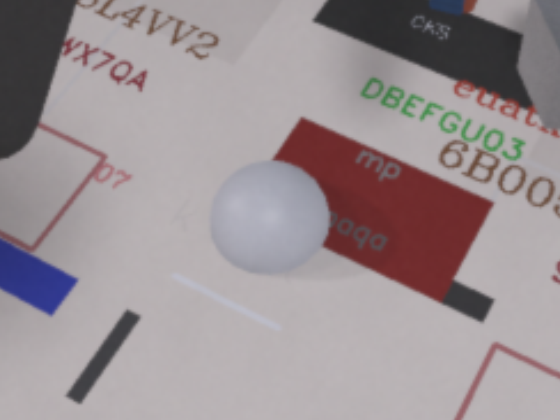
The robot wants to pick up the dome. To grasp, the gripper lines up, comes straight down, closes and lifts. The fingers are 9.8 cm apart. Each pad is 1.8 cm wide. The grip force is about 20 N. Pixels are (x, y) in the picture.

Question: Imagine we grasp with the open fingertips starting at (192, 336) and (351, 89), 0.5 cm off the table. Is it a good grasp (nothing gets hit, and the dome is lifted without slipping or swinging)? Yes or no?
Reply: Yes
